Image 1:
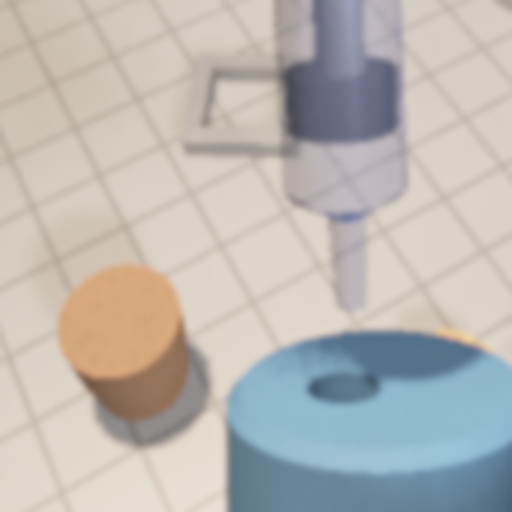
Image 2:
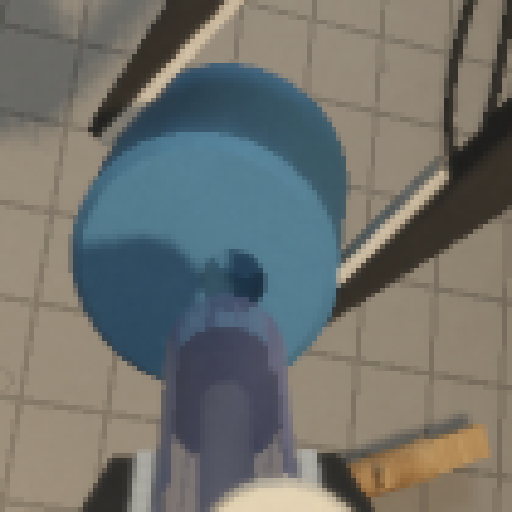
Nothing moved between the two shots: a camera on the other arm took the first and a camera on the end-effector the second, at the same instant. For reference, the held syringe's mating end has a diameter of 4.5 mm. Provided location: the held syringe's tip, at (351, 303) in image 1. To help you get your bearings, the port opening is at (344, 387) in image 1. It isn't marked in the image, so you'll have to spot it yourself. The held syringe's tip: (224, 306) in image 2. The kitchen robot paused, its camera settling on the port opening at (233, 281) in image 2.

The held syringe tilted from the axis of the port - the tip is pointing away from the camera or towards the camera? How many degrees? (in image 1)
8° away

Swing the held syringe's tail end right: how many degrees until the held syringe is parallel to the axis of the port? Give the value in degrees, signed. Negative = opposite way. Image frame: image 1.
3

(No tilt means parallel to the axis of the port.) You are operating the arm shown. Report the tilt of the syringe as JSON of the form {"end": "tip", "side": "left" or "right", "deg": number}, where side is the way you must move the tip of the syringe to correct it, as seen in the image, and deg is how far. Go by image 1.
{"end": "tip", "side": "left", "deg": 3}

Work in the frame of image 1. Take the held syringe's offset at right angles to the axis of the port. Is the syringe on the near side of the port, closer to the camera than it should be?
Yes

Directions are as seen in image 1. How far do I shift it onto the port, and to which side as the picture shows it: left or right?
0.8 mm to the left

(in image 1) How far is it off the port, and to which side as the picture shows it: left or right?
0.8 mm to the right

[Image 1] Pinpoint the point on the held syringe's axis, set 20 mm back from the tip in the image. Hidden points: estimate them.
(343, 128)

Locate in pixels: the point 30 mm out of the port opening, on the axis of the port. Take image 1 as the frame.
(344, 118)

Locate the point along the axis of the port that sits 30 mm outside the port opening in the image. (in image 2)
(201, 405)

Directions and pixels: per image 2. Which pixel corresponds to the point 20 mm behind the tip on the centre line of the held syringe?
(225, 379)

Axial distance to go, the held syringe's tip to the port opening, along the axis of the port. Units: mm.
9.8 mm

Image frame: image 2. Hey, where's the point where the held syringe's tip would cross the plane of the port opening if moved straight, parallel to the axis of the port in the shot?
(234, 271)

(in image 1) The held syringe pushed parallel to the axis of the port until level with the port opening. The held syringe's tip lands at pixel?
(351, 391)

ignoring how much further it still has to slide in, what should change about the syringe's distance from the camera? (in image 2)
make it farther

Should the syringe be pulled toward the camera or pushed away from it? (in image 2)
pushed
